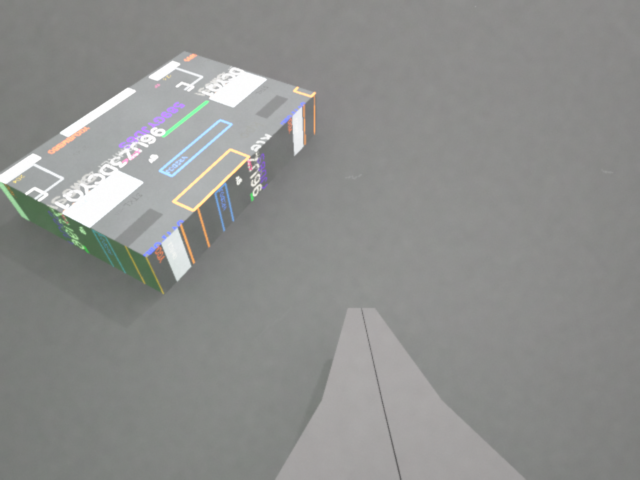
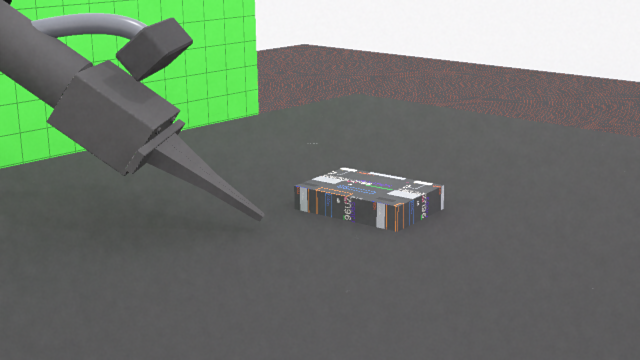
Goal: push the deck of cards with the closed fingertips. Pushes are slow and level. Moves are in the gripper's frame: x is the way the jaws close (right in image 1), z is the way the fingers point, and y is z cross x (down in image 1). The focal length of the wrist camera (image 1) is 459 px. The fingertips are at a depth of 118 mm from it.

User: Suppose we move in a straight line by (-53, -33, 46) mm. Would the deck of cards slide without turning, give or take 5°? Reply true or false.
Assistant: true

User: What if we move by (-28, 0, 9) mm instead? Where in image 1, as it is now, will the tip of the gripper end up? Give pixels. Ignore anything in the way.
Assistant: (257, 301)
